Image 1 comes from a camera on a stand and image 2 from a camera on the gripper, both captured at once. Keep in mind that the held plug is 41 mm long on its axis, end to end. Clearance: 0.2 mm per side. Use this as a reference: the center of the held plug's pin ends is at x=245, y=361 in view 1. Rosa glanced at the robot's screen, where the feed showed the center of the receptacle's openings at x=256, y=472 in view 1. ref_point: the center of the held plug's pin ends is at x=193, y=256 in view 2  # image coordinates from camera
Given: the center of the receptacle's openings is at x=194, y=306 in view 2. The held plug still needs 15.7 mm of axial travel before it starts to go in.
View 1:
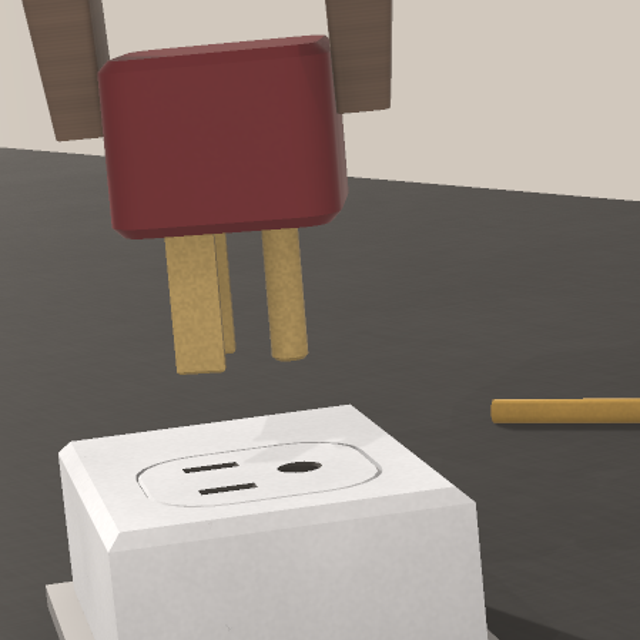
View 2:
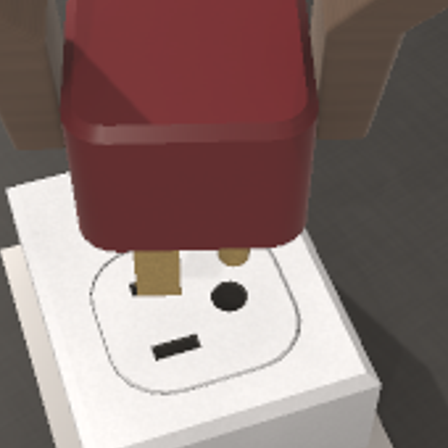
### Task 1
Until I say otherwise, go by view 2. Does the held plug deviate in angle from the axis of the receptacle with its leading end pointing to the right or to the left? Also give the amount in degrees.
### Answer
left, 1°
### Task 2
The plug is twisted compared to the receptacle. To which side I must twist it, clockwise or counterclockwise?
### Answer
Counterclockwise
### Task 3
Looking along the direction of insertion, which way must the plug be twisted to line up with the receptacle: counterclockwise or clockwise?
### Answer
counterclockwise
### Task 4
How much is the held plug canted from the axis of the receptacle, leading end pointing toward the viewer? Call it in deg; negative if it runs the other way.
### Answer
0
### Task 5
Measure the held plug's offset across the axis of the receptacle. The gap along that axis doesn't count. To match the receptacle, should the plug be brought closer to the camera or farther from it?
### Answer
Farther
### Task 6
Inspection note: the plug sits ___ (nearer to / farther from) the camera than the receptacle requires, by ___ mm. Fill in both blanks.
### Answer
Nearer to, 2 mm
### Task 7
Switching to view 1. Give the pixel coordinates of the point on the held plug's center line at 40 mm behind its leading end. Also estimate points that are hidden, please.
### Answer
x=219, y=59
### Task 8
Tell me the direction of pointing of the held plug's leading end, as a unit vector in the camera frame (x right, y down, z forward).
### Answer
[0.10, 0.99, 0.13]
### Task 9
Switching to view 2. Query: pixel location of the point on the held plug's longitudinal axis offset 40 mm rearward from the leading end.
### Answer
x=188, y=53
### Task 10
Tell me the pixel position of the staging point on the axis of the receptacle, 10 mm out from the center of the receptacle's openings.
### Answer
x=192, y=269
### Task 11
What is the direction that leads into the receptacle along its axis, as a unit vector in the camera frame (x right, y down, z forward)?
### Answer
[0.00, 0.56, 0.83]
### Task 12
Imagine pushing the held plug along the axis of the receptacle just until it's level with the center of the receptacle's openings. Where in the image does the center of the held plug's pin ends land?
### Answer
x=196, y=315
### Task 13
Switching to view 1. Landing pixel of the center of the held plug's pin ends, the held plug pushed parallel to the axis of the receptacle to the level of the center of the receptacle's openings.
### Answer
x=257, y=476
